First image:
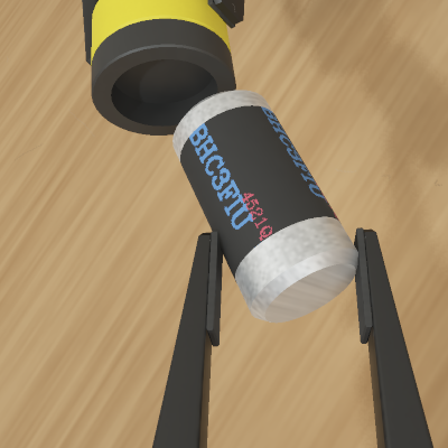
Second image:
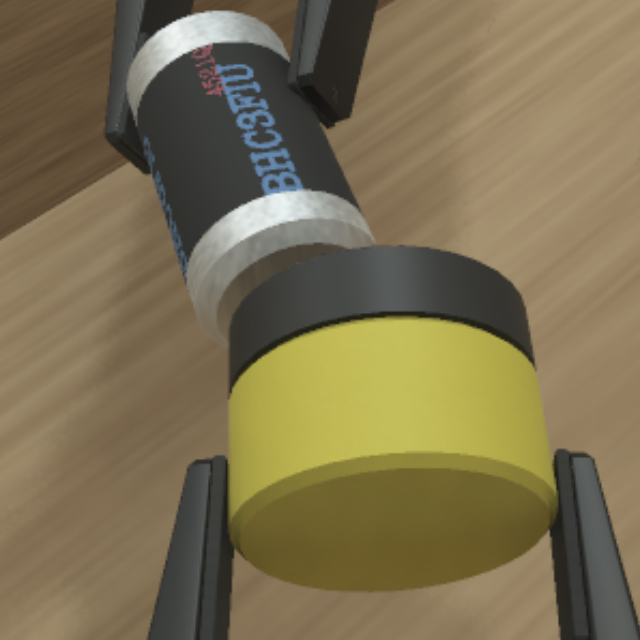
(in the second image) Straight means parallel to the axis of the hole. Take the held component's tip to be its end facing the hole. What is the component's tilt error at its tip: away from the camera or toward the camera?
The tip is off by 7.0° toward the camera.
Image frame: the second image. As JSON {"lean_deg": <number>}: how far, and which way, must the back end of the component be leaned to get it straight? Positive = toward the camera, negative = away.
{"lean_deg": 7.0}
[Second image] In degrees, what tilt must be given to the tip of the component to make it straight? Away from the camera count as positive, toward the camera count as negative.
+7.0°
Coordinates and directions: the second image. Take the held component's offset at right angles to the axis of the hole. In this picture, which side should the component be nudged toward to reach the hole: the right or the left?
It should be nudged toward the right.
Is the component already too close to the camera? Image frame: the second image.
No
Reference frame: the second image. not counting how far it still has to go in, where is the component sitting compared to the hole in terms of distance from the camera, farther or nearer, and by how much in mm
farther, 6.4 mm
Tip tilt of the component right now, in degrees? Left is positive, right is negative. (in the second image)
-15.0°
